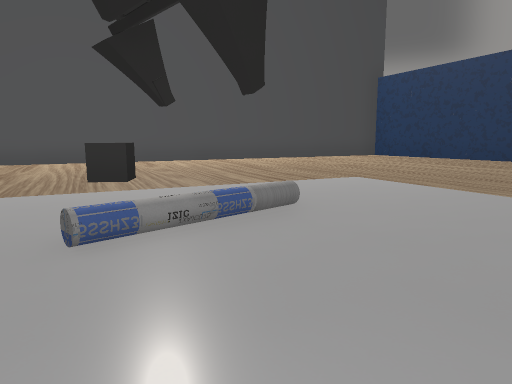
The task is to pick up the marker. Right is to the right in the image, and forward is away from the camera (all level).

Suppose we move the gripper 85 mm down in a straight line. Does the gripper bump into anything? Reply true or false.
true
